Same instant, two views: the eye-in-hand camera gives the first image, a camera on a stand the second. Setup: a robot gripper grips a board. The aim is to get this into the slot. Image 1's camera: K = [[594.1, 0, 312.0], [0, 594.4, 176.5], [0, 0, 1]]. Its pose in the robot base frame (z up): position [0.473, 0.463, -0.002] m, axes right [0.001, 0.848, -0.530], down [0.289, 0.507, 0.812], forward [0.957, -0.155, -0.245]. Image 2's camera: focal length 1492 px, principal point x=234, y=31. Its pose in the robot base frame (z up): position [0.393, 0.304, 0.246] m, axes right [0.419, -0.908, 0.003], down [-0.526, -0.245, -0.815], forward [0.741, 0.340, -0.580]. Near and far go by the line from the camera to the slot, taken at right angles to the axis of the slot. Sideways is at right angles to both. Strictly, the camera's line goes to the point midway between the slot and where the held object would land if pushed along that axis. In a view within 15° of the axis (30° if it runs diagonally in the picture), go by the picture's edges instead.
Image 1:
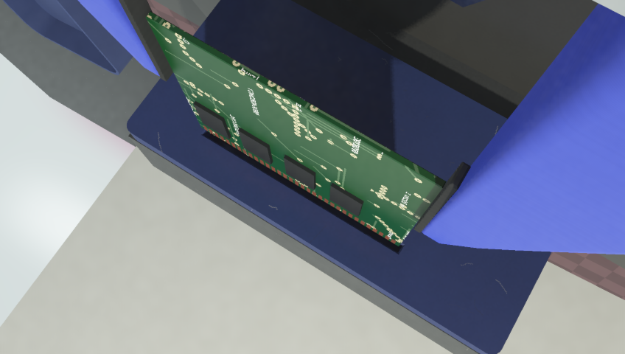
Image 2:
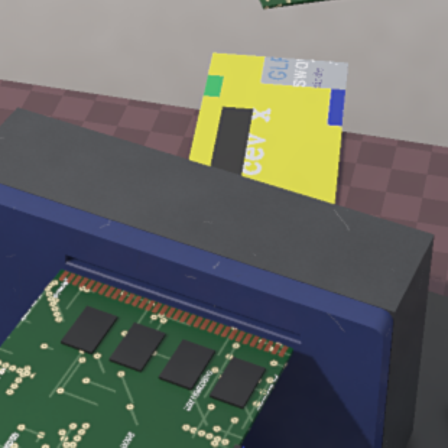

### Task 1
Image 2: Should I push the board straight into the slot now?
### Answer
Yes. It's lined up and straight, so slide it straight in.
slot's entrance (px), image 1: x=299, y=188
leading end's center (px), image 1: x=298, y=182
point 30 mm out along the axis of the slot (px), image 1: x=297, y=155
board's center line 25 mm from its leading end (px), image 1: x=295, y=155
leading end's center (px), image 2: x=174, y=309
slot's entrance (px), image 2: x=179, y=298
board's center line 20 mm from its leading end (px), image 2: x=139, y=361
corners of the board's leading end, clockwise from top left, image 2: x=65, y=270, x=289, y=346, x=288, y=350, x=66, y=274
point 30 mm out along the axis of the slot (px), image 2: x=126, y=377
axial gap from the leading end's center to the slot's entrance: 4.1 mm
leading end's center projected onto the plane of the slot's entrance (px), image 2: x=181, y=299
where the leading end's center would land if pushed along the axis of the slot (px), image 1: x=298, y=186

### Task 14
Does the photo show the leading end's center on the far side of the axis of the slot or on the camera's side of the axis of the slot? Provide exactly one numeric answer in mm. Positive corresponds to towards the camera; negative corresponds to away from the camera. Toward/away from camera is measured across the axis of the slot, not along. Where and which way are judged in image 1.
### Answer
-0.4
